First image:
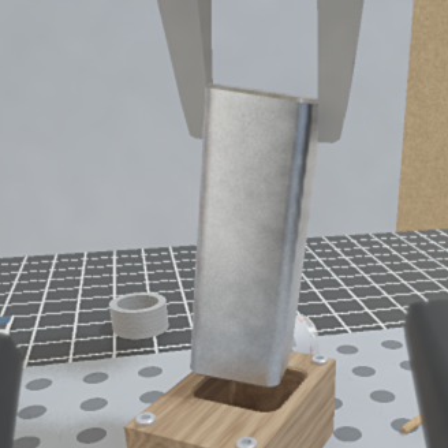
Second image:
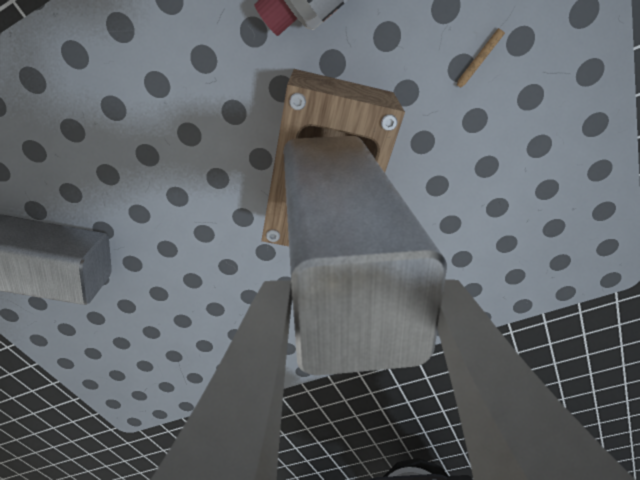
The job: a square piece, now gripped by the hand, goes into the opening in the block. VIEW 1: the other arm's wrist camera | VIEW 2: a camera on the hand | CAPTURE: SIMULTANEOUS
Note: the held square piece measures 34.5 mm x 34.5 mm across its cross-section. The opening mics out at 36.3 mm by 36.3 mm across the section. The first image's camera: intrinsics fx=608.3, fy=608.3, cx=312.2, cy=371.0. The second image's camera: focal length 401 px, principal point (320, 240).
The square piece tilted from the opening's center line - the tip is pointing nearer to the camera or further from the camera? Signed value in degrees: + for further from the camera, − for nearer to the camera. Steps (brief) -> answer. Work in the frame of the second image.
Tip at (324, 175)
50 mm back along its center line: (339, 225)
If it were straight, that would be at (322, 234)
The difference has a component of 7.7 px nearer to the camera
At about 2.53 px/mm, that's 7.7 / 2.53 = 3.0 mm
Its tail end leans asin(3.0 / 50) = 3° that way, so its tip points further from the camera
Answer: 3
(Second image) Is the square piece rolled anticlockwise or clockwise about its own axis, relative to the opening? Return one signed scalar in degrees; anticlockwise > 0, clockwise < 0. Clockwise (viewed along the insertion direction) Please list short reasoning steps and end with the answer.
Across its tip, its midline runs from (288, 177) to (359, 173)
Matched to the opening, that would run from (288, 169) to (358, 181)
So it's rolled about 14° anticlockwise
Answer: 14
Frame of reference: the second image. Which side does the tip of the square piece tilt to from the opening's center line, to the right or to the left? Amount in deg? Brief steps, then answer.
Tip at (324, 175)
50 mm back along its center line: (339, 225)
If it were straight, that would be at (322, 234)
The difference has a component of 16.9 px to the right
At about 2.96 px/mm, that's 16.9 / 2.96 = 5.7 mm
Its tail end leans asin(5.7 / 50) = 7° that way, so its tip points to the left
Answer: 7 degrees left
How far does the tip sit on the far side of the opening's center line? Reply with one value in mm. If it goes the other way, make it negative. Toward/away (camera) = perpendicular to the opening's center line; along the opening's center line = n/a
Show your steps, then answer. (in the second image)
The second image: tip at (324, 175), opening at (331, 170)
The first image: tip at (242, 364), opening at (251, 382)
Let g be the gap along the axis, d the offset away from the second image's camera, and s the offset to the right in the second image
s ≈ -3.4 mm
In the second image it looks 2.0 mm out along the axis: 0.39 g + 0.92 d + 0.02 s = 2.0
In the first image it looks 7.3 mm out along the axis: 0.88 g - 0.46 d - 0.12 s = 7.3
Solving: g = 7.4 mm, d = -0.9 mm
Answer: -0.9
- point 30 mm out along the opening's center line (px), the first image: (248, 312)
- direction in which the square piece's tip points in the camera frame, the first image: [-0.13, 0.90, 0.42]
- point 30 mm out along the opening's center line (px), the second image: (332, 200)
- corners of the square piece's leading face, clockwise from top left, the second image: (285, 141), (360, 137), (359, 206), (290, 210)
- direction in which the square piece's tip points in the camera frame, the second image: [-0.10, -0.48, 0.87]
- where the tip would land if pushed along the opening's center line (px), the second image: (324, 168)
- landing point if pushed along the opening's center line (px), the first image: (243, 380)
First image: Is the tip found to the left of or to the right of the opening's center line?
left
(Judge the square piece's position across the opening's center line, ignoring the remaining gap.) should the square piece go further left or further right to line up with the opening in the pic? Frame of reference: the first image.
further right
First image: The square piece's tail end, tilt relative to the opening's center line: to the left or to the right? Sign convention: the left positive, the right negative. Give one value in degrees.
-7
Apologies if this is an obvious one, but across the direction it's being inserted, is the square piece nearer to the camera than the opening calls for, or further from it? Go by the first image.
further
